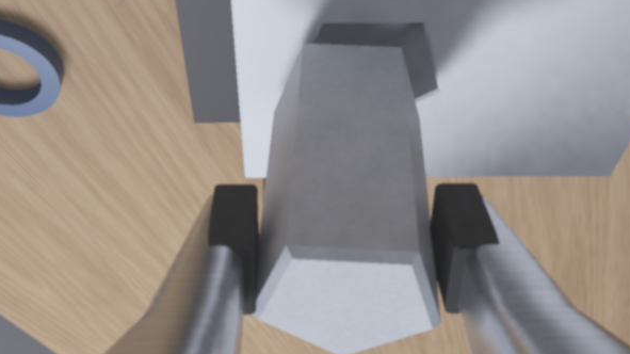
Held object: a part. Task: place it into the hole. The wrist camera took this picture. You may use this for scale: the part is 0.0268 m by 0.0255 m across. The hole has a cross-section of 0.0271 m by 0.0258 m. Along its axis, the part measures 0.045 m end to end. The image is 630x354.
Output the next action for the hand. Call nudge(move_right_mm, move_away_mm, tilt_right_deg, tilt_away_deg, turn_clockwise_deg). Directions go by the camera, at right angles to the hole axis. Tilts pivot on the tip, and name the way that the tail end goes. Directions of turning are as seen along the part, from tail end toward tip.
nudge(4.0, -1.2, 3, 7, 0)
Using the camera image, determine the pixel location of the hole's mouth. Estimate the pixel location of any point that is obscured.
[368, 73]
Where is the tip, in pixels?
[347, 93]
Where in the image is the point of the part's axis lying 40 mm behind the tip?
[347, 275]
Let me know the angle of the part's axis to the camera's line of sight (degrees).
39°
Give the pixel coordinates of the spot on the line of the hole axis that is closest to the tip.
[369, 86]
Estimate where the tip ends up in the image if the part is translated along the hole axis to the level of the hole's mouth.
[346, 80]
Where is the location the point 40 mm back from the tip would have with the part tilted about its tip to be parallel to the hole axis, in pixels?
[363, 293]
